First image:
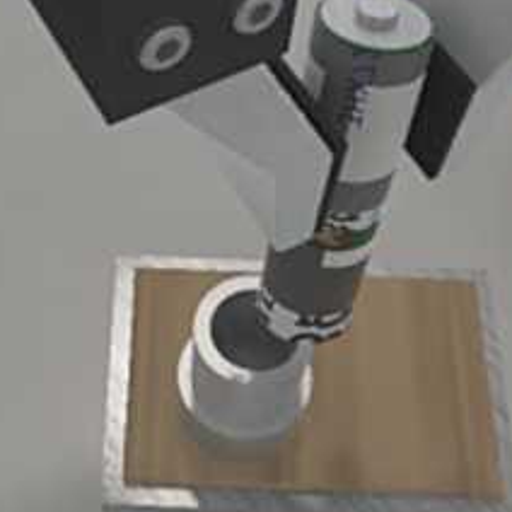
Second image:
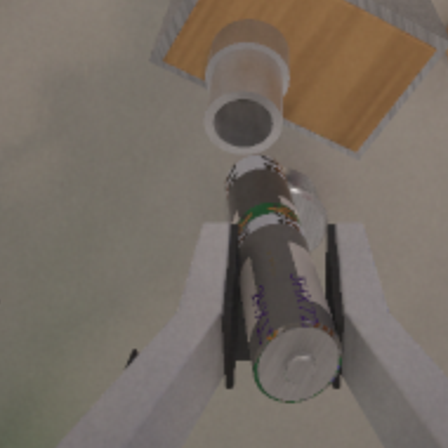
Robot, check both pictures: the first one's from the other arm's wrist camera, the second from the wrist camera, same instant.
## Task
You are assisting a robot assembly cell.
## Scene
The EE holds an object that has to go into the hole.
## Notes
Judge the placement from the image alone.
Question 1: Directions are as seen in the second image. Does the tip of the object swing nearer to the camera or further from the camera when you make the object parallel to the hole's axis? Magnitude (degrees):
13 degrees nearer
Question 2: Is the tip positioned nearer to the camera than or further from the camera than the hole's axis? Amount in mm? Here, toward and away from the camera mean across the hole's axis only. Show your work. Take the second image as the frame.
The second image: tip at x=255, y=182, hole at x=243, y=123
The first image: tip at x=303, y=310, hole at x=254, y=329
Let g be the gap along the axis, d the offset away from the second image's camera, and s the offset to the right in the second image
s ≈ 4.0 mm
In the second image it looks 12.9 mm out along the axis: 0.64 g + 0.77 d - 0.01 s = 12.9
In the first image it looks 4.4 mm out along the axis: 0.45 g - 0.71 d + 0.54 s = 4.4
Solving: g = 13.6 mm, d = 5.5 mm
=> 5.5 mm further
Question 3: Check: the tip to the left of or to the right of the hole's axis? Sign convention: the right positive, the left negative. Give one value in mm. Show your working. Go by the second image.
Tip at x=255, y=182, hole at x=243, y=123
Gap along the axis ≈ 13.7 mm
Pushed straight in, it lands at x=257, y=141
Its miss has a component of 15.4 px to the right
Scale that way ≈ 3.9 px/mm
Offset = 15.4 / 3.9 = 3.9 mm
=> 3.9
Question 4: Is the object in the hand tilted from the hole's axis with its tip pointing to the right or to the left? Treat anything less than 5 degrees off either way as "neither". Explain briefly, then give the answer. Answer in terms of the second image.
Tip at x=255, y=182
50 mm back along its center line: x=298, y=364
If it were straight, that would be at x=241, y=422
The difference has a component of 52.0 px to the right
At about 6.38 px/mm, that's 52.0 / 6.38 = 8.2 mm
Its rear end leans asin(8.2 / 50) = 9° that way, so its tip points to the left
=> Left
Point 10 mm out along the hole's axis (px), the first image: x=261, y=301
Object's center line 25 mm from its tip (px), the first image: x=334, y=182
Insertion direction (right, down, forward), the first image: [-0.01, 0.50, 0.86]
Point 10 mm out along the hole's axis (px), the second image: x=240, y=151
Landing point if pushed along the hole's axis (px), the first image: x=291, y=348
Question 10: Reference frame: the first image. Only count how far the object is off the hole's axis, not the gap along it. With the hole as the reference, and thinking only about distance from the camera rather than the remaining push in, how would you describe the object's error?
Closer to the camera than the target
